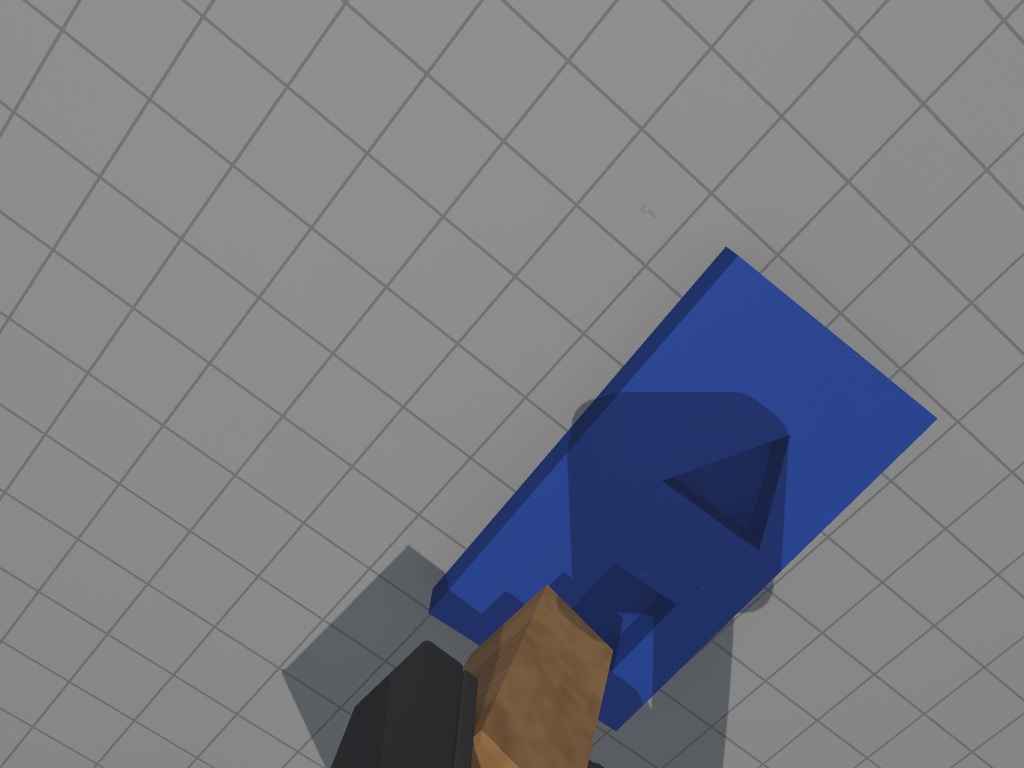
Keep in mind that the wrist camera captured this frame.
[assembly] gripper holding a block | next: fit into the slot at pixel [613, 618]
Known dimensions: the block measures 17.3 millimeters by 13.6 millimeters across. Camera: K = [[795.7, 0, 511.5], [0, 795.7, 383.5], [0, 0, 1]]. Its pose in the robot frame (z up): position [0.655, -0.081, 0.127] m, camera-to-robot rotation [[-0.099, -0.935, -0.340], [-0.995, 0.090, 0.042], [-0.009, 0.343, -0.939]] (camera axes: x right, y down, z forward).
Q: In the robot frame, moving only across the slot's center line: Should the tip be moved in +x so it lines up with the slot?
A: no
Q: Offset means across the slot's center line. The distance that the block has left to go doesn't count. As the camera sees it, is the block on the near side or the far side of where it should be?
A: the near side
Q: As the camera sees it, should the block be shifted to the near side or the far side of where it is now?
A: the far side
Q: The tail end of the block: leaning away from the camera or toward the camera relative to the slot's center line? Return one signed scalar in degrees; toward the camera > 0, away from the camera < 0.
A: +11
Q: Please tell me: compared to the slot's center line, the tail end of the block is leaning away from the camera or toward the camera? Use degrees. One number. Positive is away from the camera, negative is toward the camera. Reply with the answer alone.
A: -11
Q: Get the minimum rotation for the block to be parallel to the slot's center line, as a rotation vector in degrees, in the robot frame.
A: [12, -10, 0]
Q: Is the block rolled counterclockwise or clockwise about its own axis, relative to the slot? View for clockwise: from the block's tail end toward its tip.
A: clockwise
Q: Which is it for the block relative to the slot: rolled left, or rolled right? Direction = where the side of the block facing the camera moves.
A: right
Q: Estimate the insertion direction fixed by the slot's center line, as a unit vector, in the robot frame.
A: [0.00, 0.00, -1.00]
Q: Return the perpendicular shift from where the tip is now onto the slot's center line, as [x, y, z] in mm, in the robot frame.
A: [-10.6, -12.5, 0.0]
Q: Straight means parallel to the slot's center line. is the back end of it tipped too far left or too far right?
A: left
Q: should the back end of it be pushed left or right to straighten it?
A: right
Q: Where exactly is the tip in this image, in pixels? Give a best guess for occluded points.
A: (541, 649)
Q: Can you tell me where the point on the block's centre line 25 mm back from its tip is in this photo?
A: (500, 753)
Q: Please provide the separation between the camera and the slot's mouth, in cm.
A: 14.9 cm
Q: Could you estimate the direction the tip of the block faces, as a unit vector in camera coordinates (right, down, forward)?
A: [0.23, -0.18, 0.95]
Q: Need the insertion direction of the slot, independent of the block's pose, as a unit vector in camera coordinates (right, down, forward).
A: [0.01, -0.34, 0.94]
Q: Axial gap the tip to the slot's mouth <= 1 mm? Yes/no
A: no
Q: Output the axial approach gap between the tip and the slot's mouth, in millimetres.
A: 20.5 mm
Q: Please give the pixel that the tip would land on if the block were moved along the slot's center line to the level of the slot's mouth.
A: (538, 573)
